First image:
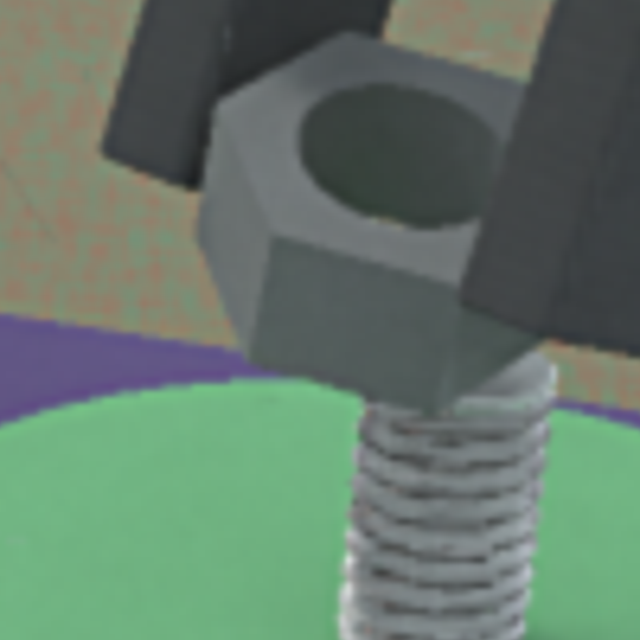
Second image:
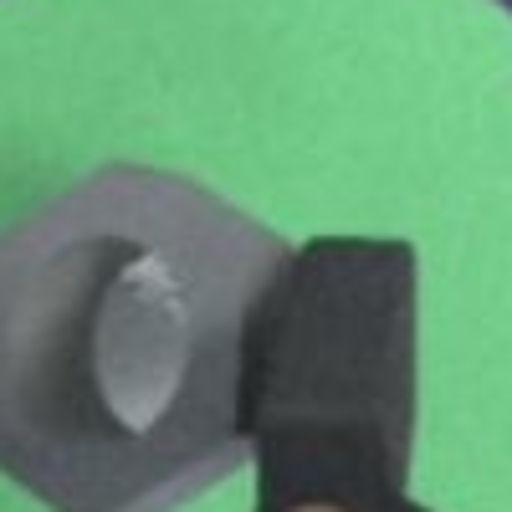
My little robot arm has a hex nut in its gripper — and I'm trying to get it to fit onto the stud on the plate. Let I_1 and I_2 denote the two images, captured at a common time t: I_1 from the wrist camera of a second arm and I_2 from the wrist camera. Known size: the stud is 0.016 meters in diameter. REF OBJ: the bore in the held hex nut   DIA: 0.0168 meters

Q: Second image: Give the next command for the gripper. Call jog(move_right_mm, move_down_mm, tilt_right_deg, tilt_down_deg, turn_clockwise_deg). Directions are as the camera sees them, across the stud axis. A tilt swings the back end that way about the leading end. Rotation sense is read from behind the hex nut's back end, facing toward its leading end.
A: jog(-6.0, 4.4, 17, 12, 0)
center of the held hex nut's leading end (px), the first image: (374, 288)
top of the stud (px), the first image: (461, 361)
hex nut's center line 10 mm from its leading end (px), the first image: (396, 191)
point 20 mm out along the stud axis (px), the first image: (488, 119)
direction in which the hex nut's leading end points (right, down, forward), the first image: [-0.19, 0.63, 0.76]
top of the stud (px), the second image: (122, 377)
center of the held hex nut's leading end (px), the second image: (176, 340)
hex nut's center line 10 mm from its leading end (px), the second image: (119, 340)
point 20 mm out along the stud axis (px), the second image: (62, 437)
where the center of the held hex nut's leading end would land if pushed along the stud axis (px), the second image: (188, 328)
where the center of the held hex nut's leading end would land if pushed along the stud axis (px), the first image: (367, 350)
